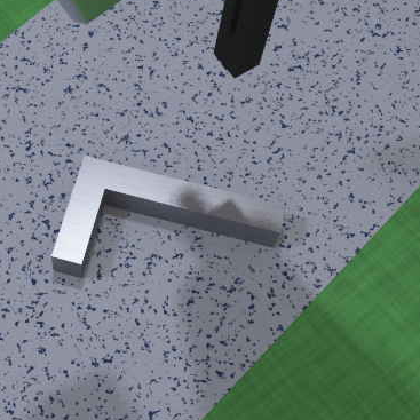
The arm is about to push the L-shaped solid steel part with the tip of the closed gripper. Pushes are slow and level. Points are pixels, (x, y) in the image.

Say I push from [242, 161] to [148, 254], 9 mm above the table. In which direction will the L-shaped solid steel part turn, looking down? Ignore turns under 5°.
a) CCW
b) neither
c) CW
c
